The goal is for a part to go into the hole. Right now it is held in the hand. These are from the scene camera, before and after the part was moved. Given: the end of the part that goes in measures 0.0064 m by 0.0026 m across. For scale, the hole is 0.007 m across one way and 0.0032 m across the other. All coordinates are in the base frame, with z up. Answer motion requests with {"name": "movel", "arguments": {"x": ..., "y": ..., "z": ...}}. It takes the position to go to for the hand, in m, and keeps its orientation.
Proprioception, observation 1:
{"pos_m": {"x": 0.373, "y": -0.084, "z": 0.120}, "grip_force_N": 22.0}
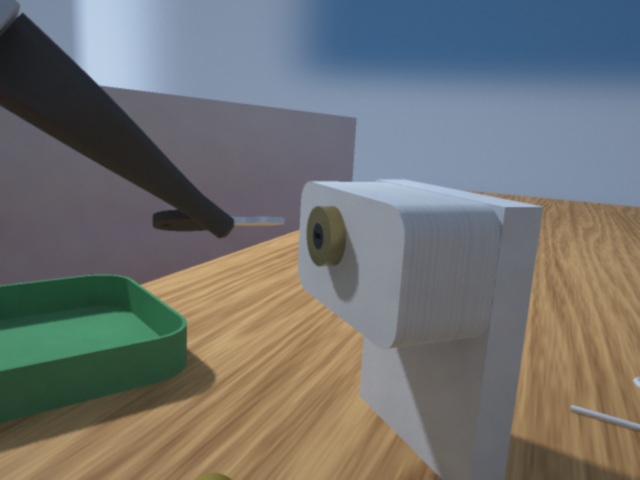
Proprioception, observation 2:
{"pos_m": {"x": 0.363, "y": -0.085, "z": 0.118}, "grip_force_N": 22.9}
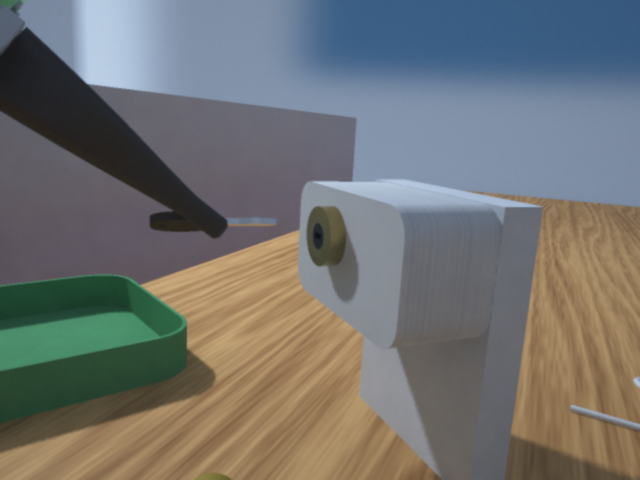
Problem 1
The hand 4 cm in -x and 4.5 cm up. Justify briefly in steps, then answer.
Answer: Now at {"x": 0.363, "y": -0.085, "z": 0.118}
Move by {"x": -0.040, "y": 0.000, "z": 0.045}
x: 0.363 - 0.040 = 0.323
y: -0.085 + 0.000 = -0.085
z: 0.118 + 0.045 = 0.163
Final answer: {"name": "movel", "arguments": {"x": 0.323, "y": -0.085, "z": 0.163}}
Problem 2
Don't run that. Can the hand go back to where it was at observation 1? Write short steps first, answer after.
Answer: Now at {"x": 0.363, "y": -0.085, "z": 0.118}
Move by {"x": 0.010, "y": 0.001, "z": 0.002}
x: 0.363 + 0.010 = 0.373
y: -0.085 + 0.001 = -0.084
z: 0.118 + 0.002 = 0.120
Final answer: {"name": "movel", "arguments": {"x": 0.373, "y": -0.084, "z": 0.120}}
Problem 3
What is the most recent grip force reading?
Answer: 22.9 N
